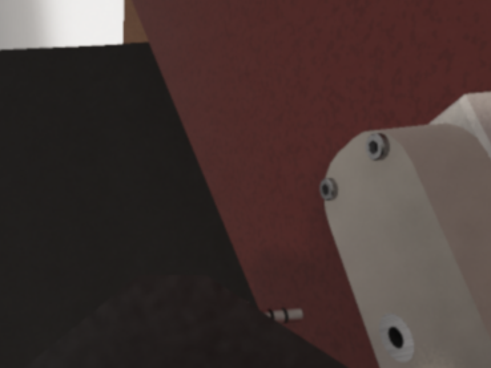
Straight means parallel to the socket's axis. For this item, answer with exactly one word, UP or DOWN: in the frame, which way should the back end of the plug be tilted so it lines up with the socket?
DOWN
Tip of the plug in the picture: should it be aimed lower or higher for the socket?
higher
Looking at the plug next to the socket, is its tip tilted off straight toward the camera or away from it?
Its tip is tilted off away from the camera.
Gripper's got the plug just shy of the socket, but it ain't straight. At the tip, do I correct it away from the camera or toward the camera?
Toward
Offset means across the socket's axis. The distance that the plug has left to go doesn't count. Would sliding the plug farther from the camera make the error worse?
Yes
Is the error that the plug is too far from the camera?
Yes
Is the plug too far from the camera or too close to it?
Too far from the camera, by 17.6 mm.
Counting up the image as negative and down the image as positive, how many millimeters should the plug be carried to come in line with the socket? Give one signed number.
+8.5 mm
